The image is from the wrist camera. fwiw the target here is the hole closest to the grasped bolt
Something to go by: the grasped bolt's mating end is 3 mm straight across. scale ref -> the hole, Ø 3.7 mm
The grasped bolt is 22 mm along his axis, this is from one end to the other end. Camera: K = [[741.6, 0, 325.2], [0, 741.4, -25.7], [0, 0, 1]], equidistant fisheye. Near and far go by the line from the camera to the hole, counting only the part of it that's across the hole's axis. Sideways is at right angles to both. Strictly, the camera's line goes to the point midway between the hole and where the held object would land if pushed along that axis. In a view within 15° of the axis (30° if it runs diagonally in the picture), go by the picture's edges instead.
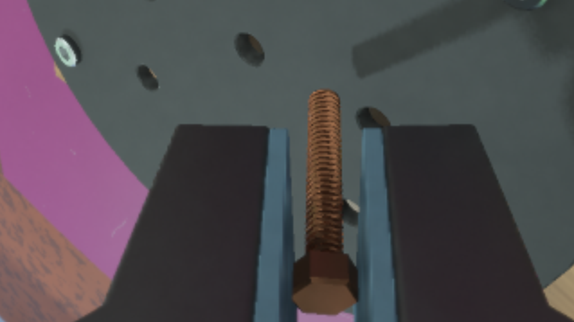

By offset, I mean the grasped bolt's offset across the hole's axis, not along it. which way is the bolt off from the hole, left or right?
left
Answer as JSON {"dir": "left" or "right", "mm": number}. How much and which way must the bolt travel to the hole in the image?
{"dir": "right", "mm": 4.9}
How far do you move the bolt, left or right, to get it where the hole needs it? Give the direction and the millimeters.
4.9 mm right
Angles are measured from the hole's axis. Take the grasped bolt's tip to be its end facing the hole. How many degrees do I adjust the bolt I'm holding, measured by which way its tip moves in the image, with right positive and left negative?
30°
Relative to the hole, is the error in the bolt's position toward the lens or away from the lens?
Toward the lens
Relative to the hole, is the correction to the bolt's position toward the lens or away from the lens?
Away from the lens
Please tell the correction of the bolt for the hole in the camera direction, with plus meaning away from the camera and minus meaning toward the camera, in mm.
+0.7 mm
